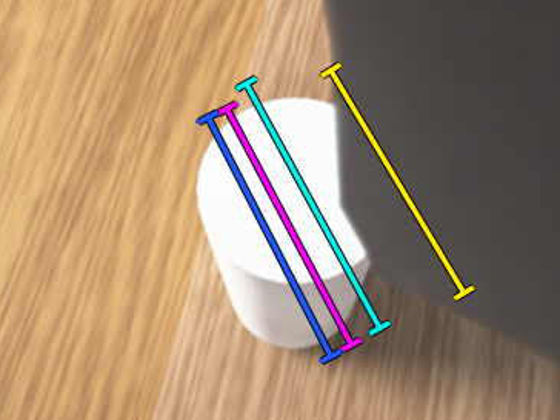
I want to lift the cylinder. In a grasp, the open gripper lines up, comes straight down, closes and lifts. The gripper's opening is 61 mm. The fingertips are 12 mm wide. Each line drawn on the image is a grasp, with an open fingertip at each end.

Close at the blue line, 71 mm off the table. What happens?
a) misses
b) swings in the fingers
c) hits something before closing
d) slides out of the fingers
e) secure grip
e
